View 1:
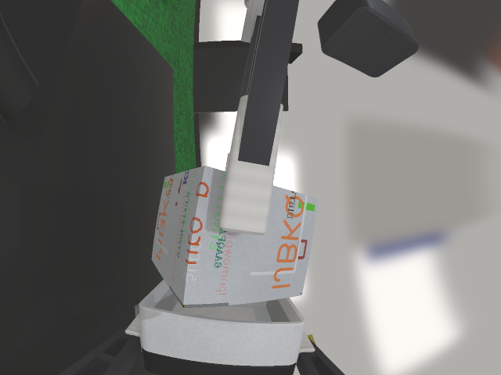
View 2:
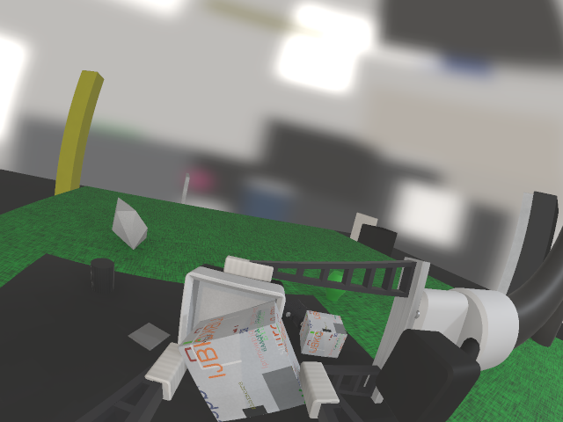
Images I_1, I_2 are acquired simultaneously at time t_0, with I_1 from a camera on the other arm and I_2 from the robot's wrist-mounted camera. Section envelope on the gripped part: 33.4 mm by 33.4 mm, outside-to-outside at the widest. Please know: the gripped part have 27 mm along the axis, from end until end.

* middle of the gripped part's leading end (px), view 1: (219,279)
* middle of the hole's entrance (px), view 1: (224,290)
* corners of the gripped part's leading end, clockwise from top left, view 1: (151,259), (237,265), (301,295), (182,308)
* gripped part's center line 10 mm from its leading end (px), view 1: (224,246)
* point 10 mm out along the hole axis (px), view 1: (226,263)
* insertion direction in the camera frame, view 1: [-0.11, 0.99, -0.11]
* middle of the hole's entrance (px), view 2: (226,329)
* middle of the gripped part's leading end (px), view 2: (250,346)
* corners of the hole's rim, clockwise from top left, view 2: (192,280), (277,300), (261,371), (183,352)
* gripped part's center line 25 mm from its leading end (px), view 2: (244,376)
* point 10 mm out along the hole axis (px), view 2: (222,339)
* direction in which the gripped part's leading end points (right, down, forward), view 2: [-0.05, 0.09, 0.99]
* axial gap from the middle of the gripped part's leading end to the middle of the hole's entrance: 7.8 mm
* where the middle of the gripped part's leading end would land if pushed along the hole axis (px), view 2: (251,338)
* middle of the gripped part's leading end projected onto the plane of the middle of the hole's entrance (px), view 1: (217,303)

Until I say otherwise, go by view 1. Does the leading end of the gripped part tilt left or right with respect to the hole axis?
left

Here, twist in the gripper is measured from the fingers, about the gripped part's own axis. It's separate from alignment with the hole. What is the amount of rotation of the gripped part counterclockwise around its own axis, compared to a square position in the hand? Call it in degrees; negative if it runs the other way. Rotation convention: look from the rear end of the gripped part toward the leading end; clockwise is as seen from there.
+27

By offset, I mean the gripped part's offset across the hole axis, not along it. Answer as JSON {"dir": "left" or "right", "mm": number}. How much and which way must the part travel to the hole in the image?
{"dir": "right", "mm": 1.7}

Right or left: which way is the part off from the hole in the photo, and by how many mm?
Left, 1.7 mm

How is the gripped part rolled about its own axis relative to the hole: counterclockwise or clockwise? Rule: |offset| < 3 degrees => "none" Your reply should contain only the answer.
counterclockwise

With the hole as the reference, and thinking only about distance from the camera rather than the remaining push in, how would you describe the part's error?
Closer to the camera than the target

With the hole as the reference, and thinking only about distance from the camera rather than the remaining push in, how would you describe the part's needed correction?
Further from the camera

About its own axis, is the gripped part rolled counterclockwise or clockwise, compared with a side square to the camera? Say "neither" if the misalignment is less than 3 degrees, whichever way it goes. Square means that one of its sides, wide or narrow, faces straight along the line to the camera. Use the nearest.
counterclockwise
